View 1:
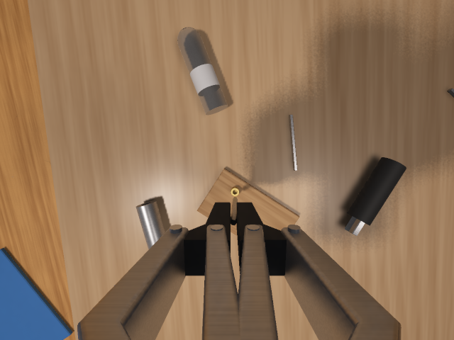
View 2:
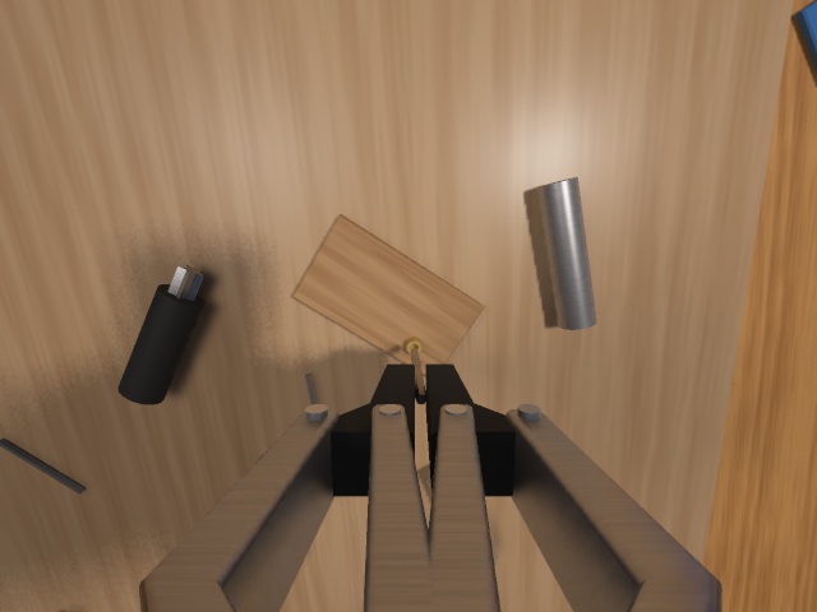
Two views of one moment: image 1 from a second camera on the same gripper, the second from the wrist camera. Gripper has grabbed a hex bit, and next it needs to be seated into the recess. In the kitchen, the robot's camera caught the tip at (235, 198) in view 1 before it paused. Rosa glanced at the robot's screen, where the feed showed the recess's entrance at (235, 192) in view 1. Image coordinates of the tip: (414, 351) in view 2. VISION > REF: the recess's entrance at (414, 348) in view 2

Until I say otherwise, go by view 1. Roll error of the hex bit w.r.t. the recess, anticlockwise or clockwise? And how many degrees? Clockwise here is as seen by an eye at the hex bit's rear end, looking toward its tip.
Can't tell exactly from this view: somewhere between 13 degrees anticlockwise and 53 degrees anticlockwise. I'd look again from closer, or from another side.
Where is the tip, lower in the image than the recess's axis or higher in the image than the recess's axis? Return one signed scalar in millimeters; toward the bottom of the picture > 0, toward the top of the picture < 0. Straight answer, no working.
2.7
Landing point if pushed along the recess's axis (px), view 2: (414, 342)
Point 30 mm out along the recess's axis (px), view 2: (414, 376)
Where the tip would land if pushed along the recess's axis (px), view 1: (234, 195)
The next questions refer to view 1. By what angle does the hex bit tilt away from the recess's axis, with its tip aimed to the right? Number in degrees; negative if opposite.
2
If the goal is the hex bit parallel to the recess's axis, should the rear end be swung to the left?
No
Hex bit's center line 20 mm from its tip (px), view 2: (416, 369)
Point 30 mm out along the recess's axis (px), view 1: (235, 201)
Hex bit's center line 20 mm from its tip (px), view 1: (234, 207)
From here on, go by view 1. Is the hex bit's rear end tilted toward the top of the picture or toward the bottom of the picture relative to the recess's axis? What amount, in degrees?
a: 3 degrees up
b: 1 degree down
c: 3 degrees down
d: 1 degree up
c
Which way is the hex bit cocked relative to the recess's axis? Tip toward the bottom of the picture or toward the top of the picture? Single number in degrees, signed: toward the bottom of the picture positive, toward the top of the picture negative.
-3
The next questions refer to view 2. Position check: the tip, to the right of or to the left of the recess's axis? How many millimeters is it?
0.1 mm right
